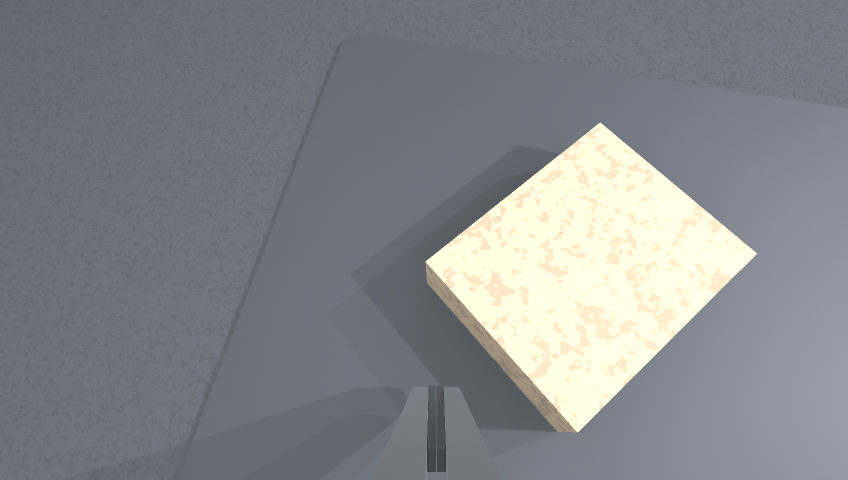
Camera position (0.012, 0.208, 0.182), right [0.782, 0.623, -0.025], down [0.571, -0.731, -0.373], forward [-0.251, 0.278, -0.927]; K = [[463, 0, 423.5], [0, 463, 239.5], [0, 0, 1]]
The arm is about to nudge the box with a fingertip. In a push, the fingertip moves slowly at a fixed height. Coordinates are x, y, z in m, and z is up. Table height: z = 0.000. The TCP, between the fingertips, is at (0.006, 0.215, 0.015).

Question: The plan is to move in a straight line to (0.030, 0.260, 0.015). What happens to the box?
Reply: It slides, and turns counterclockwise by about 15° (seen from above).

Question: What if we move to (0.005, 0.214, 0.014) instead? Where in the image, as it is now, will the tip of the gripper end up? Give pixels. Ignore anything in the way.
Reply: (431, 398)
